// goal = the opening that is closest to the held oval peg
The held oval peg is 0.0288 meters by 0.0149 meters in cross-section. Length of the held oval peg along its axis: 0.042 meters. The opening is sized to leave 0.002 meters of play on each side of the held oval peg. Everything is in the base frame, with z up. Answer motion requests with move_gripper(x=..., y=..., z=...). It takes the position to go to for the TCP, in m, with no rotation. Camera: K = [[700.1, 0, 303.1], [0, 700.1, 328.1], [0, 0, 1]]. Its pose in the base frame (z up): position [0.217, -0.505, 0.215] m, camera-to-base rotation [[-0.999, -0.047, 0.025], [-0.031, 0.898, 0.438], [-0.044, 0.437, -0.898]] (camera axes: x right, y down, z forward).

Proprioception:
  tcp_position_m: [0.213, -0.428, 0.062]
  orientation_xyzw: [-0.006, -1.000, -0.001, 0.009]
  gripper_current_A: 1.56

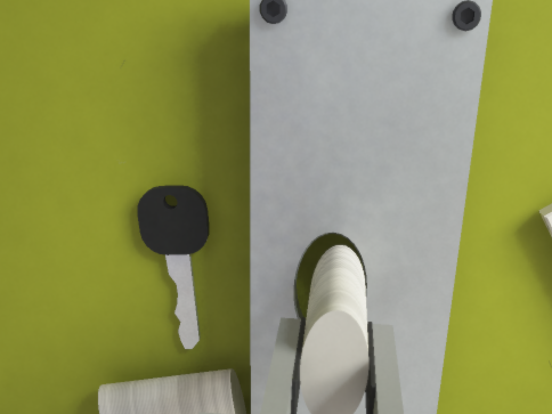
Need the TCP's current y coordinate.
-0.428
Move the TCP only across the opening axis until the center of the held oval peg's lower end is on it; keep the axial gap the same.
move_gripper(x=0.215, y=-0.428, z=0.062)
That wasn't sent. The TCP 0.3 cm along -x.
move_gripper(x=0.210, y=-0.428, z=0.062)
